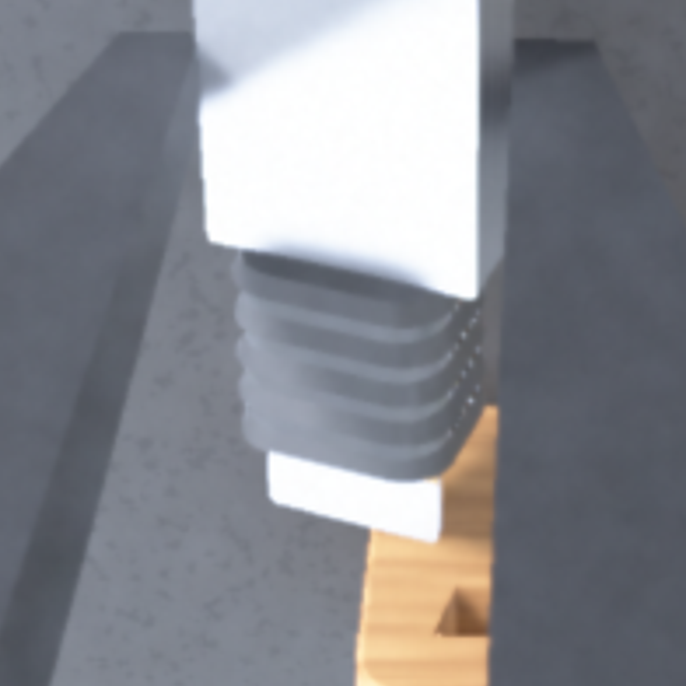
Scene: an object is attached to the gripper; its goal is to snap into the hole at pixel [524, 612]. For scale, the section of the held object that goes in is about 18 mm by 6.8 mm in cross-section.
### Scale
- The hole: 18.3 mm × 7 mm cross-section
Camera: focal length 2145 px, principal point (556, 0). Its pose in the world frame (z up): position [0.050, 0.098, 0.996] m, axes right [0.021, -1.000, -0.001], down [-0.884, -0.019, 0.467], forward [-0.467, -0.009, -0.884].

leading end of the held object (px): (367, 500)
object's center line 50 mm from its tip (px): (355, 70)
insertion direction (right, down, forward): [-0.02, 0.88, 0.47]
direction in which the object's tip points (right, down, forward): [-0.02, 0.88, 0.47]
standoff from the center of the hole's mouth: 10.1 mm
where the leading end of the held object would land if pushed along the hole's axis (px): (369, 577)
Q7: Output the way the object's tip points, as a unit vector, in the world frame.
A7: [-1.00, 0.00, 0.00]
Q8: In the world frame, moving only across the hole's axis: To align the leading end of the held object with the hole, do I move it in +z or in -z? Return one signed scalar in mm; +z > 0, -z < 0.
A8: +4.6
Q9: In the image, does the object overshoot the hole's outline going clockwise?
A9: Yes.
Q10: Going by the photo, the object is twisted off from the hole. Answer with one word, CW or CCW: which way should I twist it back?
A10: CCW
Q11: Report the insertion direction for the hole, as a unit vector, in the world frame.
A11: [-1.00, 0.00, 0.00]
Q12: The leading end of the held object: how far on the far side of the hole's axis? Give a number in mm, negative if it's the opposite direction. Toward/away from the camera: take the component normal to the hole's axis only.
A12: +5.4
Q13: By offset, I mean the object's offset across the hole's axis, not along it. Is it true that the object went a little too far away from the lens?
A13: Yes
